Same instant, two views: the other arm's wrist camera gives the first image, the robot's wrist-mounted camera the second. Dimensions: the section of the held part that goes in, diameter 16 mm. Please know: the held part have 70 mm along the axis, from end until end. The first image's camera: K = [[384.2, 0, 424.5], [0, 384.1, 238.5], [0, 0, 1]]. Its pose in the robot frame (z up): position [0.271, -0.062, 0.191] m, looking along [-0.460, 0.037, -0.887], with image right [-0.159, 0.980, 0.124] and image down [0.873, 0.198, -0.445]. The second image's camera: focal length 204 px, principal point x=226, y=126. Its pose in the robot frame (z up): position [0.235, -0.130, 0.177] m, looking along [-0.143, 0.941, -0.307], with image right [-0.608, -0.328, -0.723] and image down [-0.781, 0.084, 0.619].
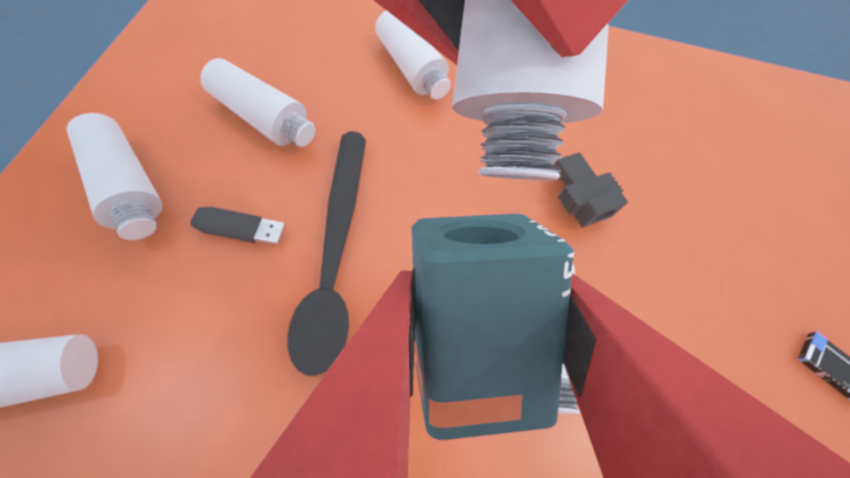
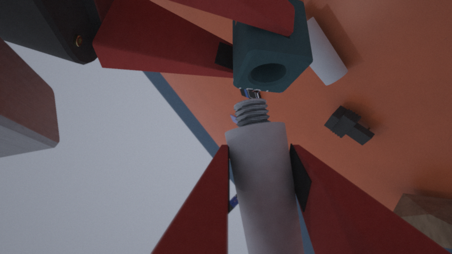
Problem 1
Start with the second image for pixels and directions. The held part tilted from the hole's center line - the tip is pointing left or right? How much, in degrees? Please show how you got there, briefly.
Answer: Tip at x=249, y=103
50 mm back along its center line: x=269, y=215
If it were straight, that would be at x=254, y=219
The difference has a component of 14.6 px right
At about 2.49 px/mm, that's 14.6 / 2.49 = 5.9 mm
Its tail end leans asin(5.9 / 50) = 7° that way, so its tip points left
Final answer: left, 7°
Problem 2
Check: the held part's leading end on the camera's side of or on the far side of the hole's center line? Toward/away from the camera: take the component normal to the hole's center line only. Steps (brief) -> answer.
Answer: The second image: tip at x=249, y=103, hole at x=268, y=75
The first image: tip at x=517, y=177, hole at x=480, y=230
Let g be the gap along the axis, d the offset away from the second image's camera, and s the offset to the right in the second image
s ≈ -9.3 mm
In the second image it looks 11.4 mm out along the axis: 0.85 g + 0.53 d + 0.03 s = 11.4
In the first image it looks 6.9 mm across the axis (right is positive): 0.8 d - 0.6 s = 6.9
Solving: g = 12.7 mm, d = 1.7 mm
Final answer: far side
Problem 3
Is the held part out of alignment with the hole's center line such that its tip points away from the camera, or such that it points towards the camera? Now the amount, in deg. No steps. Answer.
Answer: towards, 10°
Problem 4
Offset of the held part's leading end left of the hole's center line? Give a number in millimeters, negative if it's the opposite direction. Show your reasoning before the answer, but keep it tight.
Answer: Tip at x=249, y=103, hole at x=268, y=75
Gap along the axis ≈ 12.8 mm
Pushed straight in, it lands at x=248, y=79
Its miss has a component of 19.7 px left
Scale that way ≈ 2.11 px/mm
Offset = 19.7 / 2.11 = 9.3 mm
Final answer: 9.3
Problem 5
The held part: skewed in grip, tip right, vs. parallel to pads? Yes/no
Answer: no
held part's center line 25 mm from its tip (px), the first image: x=530, y=42
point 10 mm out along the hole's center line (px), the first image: x=481, y=186
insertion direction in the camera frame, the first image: [0.02, 0.95, 0.30]
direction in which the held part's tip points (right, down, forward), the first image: [-0.07, 0.99, 0.12]
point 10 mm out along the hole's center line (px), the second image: x=269, y=94
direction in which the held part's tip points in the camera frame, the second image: [-0.14, -0.97, 0.18]
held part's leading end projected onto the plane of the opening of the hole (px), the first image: x=514, y=240
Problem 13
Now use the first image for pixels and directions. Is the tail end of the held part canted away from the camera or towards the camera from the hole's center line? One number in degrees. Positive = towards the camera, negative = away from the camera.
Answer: -11
